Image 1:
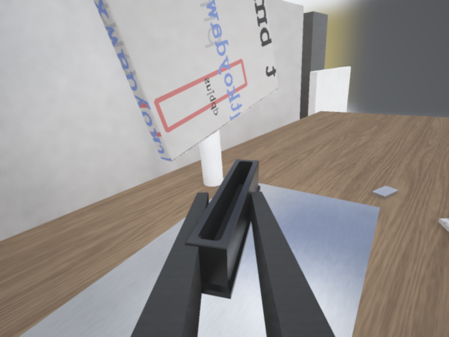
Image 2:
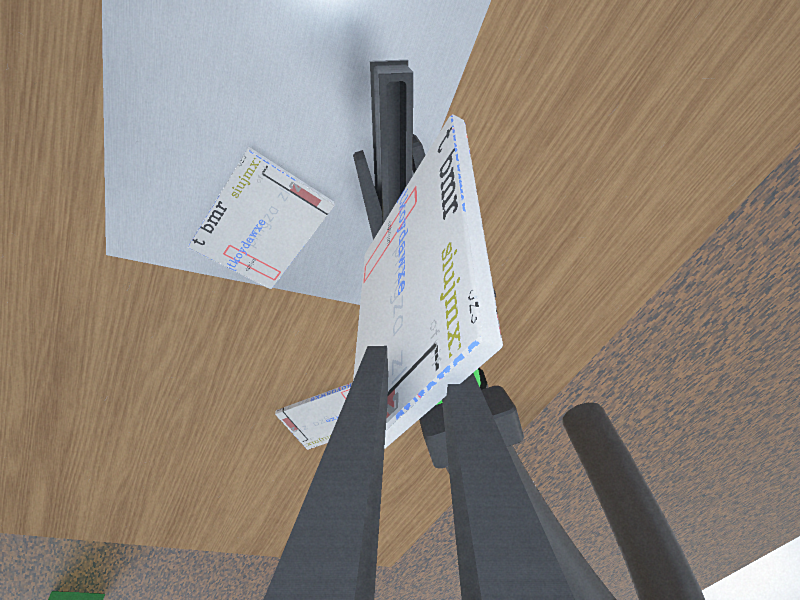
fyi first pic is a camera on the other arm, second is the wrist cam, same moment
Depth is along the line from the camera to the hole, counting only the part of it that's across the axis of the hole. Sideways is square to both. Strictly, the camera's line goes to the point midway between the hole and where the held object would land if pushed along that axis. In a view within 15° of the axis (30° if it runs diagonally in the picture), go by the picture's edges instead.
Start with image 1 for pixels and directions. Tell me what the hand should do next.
Swing the held workpiece's rear end 12.8° to the right and 8.0° further from the camera, pivoting on its leading end. Twist it 26.4° anticlockwise, as seen from its rear end. Move the held workpiece 3 mm nearer to the camera. Then slide it straight in.
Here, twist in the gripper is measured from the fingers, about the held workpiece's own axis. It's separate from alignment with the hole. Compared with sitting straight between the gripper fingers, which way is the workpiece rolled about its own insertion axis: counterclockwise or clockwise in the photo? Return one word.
clockwise
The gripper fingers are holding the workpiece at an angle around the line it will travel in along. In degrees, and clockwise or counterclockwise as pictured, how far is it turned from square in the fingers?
28.9 degrees, clockwise
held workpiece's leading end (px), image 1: [230, 118]
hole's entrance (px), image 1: [232, 189]
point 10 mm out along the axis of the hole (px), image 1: [232, 172]
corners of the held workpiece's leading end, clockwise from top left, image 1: [163, 160], [269, 89], [277, 89], [171, 162]
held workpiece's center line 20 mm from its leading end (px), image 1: [220, 78]
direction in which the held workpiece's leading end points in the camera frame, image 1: [0.25, 0.84, 0.49]
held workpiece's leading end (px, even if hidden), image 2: [408, 195]
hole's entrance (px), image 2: [397, 170]
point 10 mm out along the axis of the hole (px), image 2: [400, 177]
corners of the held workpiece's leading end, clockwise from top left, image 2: [451, 115], [463, 121], [375, 257], [366, 253]
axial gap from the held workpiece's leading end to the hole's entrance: 38 mm
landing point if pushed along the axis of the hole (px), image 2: [394, 165]
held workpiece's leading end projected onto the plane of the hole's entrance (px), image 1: [231, 187]
